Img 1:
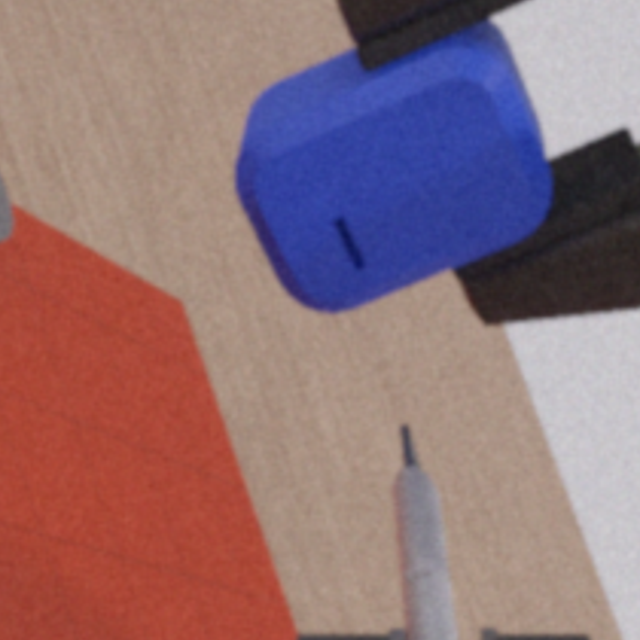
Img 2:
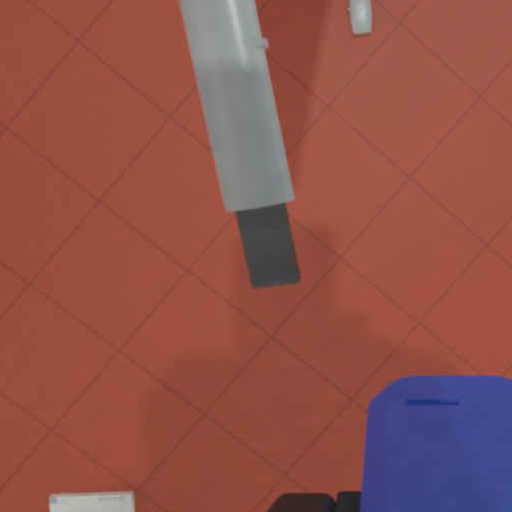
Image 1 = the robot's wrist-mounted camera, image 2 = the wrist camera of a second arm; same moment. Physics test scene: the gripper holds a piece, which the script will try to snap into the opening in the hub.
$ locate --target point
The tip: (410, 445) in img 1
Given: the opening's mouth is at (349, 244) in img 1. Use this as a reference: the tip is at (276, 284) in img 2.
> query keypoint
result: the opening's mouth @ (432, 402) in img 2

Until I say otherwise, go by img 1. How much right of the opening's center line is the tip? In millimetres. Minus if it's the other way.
6.2
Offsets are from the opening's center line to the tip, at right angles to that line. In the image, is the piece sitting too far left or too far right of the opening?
Right
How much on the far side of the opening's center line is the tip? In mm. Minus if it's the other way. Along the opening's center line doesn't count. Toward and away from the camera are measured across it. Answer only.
14.0
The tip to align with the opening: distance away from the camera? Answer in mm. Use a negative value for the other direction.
-14.0
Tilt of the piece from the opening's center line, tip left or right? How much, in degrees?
left, 4°
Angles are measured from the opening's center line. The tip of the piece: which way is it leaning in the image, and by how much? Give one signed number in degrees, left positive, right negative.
4°
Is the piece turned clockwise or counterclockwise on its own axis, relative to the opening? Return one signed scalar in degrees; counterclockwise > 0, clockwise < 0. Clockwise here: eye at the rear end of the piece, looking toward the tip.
-10
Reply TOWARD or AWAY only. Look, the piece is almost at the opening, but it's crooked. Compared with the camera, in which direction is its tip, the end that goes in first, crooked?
TOWARD
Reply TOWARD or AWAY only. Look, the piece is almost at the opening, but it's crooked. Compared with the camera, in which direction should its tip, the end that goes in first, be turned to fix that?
AWAY
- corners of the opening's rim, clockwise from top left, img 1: (332, 220), (343, 216), (366, 266), (356, 271)
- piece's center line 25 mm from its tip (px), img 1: (430, 623)
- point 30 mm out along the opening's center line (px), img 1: (338, 379)
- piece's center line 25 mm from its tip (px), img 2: (221, 24)
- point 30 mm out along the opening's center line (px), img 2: (435, 97)
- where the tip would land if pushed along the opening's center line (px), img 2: (280, 399)
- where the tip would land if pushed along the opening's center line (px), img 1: (410, 390)
